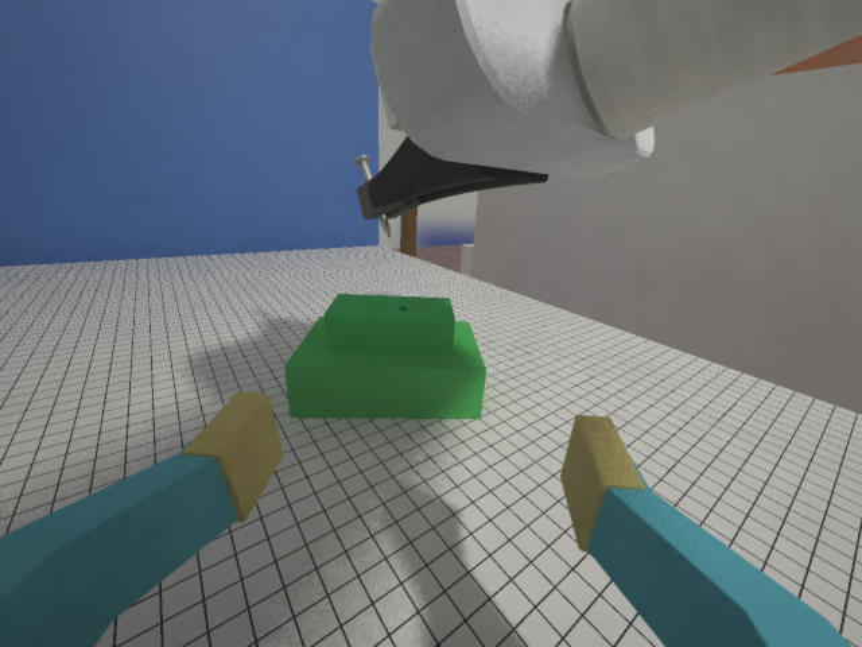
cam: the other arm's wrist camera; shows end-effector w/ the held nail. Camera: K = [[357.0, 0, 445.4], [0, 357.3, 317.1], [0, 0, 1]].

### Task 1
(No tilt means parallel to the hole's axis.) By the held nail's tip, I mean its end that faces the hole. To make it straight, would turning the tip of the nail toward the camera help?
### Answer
No
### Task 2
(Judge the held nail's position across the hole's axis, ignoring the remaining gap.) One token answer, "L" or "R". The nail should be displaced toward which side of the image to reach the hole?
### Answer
R
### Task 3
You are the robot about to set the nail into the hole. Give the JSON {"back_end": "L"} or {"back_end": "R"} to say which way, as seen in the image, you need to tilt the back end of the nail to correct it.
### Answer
{"back_end": "R"}
